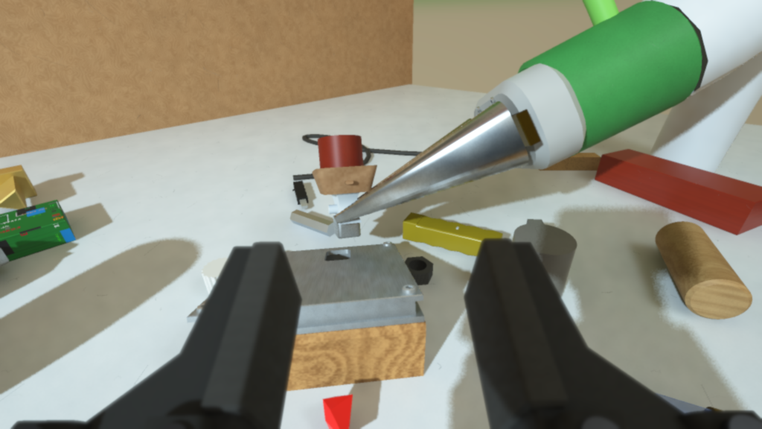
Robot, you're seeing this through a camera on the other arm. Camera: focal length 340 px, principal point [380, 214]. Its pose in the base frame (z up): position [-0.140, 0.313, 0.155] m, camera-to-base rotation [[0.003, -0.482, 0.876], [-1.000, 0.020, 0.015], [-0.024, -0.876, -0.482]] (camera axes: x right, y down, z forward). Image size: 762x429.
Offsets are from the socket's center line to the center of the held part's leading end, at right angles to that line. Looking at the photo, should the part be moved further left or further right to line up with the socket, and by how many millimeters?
Further left, 7.5 mm
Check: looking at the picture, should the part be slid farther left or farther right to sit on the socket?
Farther left
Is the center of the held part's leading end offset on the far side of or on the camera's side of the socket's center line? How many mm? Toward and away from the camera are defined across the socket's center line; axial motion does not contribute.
Hard to tell from this view: probably between 3.0 mm to the camera's side and 8.0 mm to the far side. A closer look or another angle would help.
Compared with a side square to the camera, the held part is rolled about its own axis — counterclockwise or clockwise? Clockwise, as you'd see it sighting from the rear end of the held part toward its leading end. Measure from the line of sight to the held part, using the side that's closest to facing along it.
counterclockwise
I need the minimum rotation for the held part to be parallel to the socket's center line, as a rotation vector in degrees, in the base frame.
[1, -3, 0]
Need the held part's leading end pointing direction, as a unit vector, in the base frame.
[-0.39, -0.05, -0.92]
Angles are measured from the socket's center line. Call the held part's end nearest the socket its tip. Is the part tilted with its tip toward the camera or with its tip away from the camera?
It's tilted 2.9° with its tip toward the camera.
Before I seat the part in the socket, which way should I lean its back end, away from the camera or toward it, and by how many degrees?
Toward the camera, by 2.9 degrees.
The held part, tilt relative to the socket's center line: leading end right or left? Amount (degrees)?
right, 0.3 degrees
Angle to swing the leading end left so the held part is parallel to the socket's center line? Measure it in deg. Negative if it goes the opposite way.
0.3
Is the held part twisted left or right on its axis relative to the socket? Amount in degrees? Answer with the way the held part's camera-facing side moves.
right, 8.9 degrees
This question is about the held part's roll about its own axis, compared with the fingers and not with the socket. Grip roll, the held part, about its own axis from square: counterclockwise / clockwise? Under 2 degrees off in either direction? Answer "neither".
counterclockwise
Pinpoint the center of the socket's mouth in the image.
[337, 254]
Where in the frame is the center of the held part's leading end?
[347, 235]
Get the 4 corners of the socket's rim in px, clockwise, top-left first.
[326, 251], [350, 249], [350, 259], [323, 261]
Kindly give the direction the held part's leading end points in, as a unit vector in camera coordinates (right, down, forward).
[0.07, 0.99, 0.10]
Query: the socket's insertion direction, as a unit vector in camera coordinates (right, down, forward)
[0.06, 0.99, 0.15]
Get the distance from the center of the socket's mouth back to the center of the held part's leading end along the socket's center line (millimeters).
11.8 mm
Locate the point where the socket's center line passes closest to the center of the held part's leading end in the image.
[336, 237]
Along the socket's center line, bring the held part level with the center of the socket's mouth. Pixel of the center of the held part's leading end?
[348, 251]
